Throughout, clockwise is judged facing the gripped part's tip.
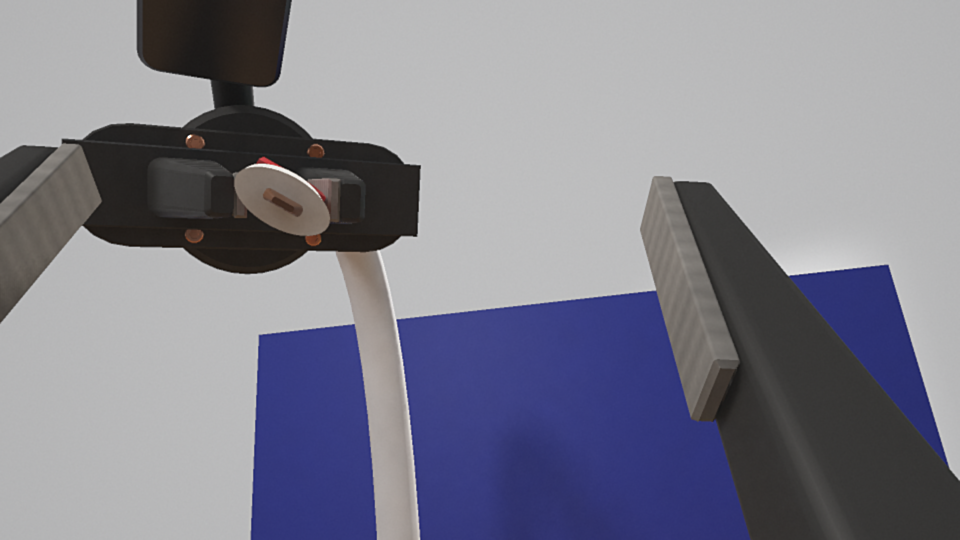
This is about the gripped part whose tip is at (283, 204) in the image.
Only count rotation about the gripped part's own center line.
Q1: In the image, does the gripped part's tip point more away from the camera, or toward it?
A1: Toward

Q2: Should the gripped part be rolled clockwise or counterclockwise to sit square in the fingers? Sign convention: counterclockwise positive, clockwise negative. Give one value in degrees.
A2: 27
